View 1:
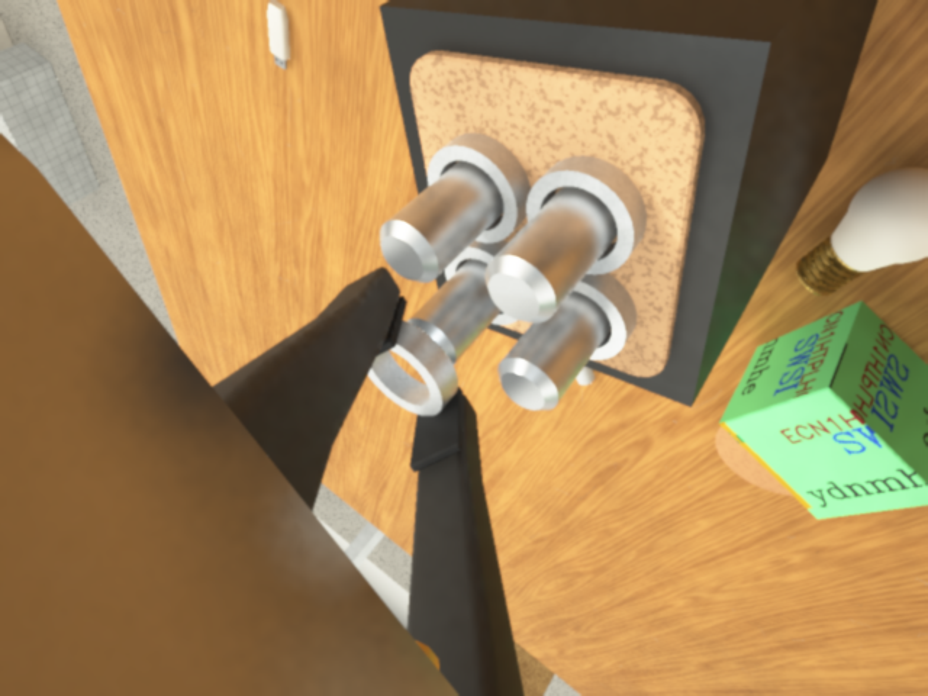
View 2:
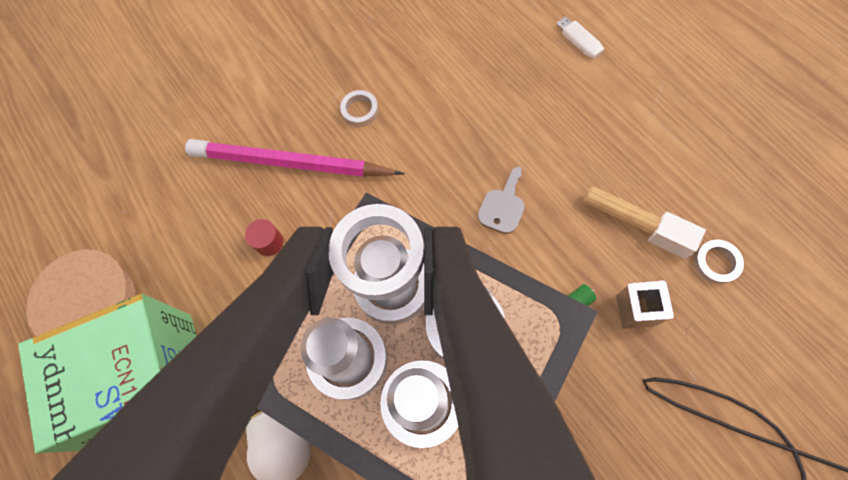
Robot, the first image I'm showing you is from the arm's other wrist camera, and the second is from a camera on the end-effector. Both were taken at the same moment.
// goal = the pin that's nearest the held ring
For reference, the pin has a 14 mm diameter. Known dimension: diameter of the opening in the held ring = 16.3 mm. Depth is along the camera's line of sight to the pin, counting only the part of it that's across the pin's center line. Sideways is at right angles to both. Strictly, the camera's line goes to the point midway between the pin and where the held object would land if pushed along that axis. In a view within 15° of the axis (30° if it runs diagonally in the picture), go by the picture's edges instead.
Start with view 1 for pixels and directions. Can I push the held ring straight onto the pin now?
Yes. It's lined up and straight, so guide it straight on.
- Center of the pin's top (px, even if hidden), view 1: (424, 349)
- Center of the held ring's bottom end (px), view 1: (416, 358)
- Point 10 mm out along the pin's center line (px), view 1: (395, 380)
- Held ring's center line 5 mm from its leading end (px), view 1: (401, 373)
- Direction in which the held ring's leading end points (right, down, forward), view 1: [0.56, -0.64, 0.53]
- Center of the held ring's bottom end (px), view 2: (379, 255)
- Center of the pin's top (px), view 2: (380, 258)
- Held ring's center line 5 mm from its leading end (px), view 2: (376, 249)
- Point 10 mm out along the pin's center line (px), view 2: (374, 245)
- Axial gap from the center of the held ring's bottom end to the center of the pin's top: 3 mm
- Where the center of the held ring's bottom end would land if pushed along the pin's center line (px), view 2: (380, 259)
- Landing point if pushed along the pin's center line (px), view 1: (424, 348)
